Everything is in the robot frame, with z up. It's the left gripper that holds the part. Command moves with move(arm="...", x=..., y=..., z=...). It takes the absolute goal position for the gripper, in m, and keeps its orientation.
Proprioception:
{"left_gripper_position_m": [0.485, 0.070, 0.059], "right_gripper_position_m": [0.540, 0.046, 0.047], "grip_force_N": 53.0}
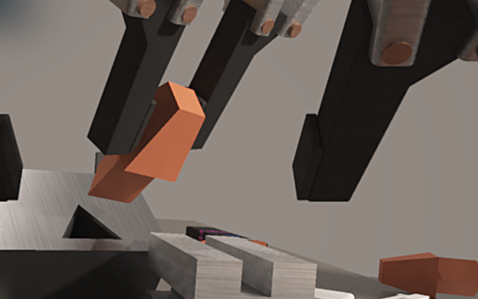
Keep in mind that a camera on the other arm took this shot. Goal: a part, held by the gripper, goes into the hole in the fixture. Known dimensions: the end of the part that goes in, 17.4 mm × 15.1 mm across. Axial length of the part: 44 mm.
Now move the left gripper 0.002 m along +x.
move(arm="left", x=0.487, y=0.070, z=0.059)
